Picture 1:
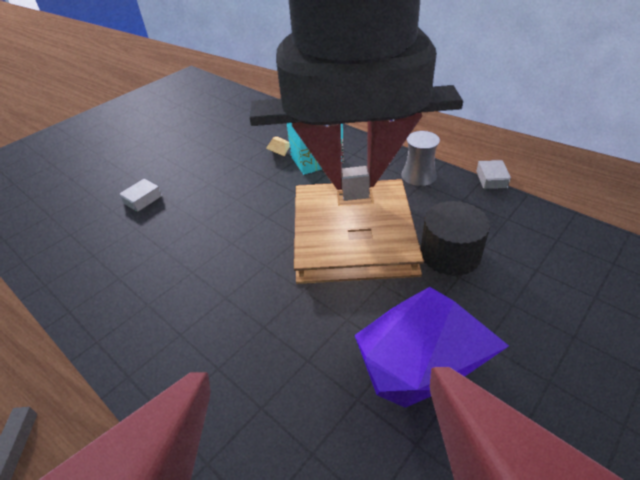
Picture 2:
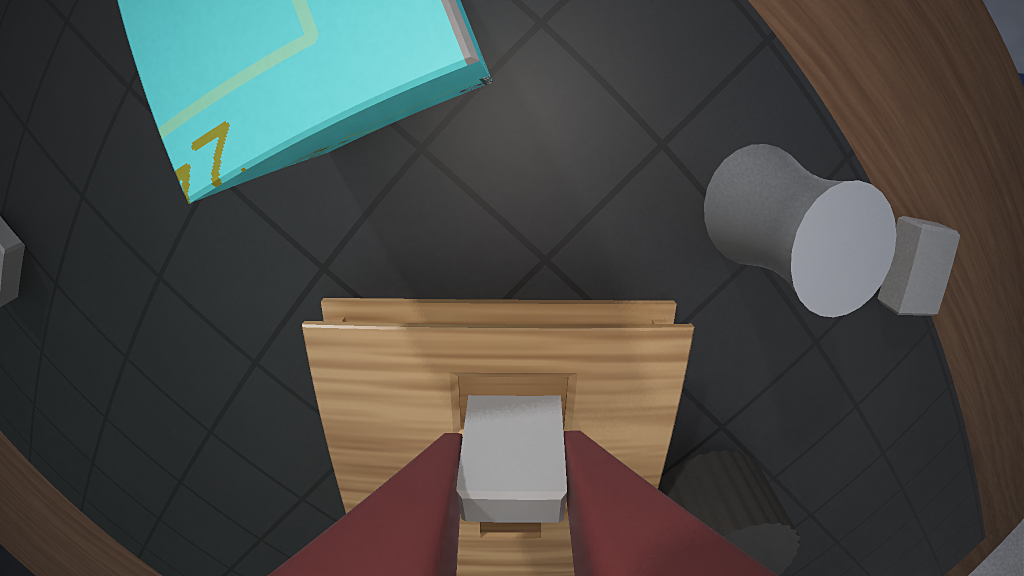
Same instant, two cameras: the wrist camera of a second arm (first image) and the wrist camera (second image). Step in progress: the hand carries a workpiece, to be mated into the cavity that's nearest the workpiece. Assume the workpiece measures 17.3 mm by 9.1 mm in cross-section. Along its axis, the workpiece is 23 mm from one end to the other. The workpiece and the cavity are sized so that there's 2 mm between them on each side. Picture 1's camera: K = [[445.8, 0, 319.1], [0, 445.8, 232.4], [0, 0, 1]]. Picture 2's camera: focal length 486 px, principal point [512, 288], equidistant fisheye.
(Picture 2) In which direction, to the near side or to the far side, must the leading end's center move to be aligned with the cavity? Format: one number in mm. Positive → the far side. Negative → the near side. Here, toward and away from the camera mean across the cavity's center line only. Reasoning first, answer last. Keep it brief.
Picture 2: leading end at [514, 408], cavity at [513, 407]
Picture 1: leading end at [355, 195], cavity at [355, 197]
Let g be the gap along the axis, d the offset away from picture 2's camera, and s the offset to the right in picture 2
s ≈ 0.4 mm
In picture 2 it looks 0.3 mm out along the axis: 0.59 g + 0.81 d = 0.3
In picture 1 it looks 1.2 mm out along the axis: 0.78 g - 0.62 d + 0.07 s = 1.2
Solving: g = 1.1 mm, d = -0.5 mm
Final answer: 0.5
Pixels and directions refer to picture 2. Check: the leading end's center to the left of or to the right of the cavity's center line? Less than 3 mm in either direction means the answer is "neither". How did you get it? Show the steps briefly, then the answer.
Leading end at [514, 408], cavity at [513, 407]
Gap along the axis ≈ 1.1 mm
Pushed straight in, it lands at [514, 405]
Its miss has a component of 1.8 px right
Scale that way ≈ 5.1 px/mm
Offset = 1.8 / 5.1 = 0.4 mm
Final answer: neither
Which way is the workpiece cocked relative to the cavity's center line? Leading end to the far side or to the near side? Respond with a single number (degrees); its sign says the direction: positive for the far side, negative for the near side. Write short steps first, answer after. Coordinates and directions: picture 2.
Leading end at [514, 408]
20 mm back along its center line: [512, 494]
If it were straight, that would be at [517, 480]
The difference has a component of 14.9 px to the far side
At about 4.21 px/mm, that's 14.9 / 4.21 = 3.5 mm
Its rear end leans asin(3.5 / 20) = 10° that way, so its leading end points to the near side
Final answer: -10
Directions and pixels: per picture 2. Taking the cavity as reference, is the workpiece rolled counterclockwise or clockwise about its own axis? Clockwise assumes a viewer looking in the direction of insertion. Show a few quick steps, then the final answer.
Across its leading end, its midline runs from [475, 408] to [554, 408]
Matched to the cavity, that would run from [475, 407] to [554, 409]
So it's rolled about 2° counterclockwise
Final answer: Counterclockwise
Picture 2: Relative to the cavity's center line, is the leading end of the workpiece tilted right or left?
Right
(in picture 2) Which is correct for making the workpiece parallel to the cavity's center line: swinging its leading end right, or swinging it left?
Left
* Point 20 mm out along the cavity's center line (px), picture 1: [355, 173]
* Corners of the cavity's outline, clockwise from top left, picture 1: [339, 192], [369, 190], [371, 202], [340, 204]
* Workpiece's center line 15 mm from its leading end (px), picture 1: [355, 180]
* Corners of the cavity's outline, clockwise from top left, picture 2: [457, 379], [569, 379], [564, 432], [460, 432]
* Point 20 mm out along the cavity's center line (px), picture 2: [514, 478]
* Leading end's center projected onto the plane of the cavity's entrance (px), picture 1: [355, 196]
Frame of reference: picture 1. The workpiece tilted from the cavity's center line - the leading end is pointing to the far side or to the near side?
Far side
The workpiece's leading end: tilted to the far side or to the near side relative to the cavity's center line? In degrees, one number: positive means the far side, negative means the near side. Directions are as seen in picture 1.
10
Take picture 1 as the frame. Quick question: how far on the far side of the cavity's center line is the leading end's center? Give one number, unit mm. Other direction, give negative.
0.5
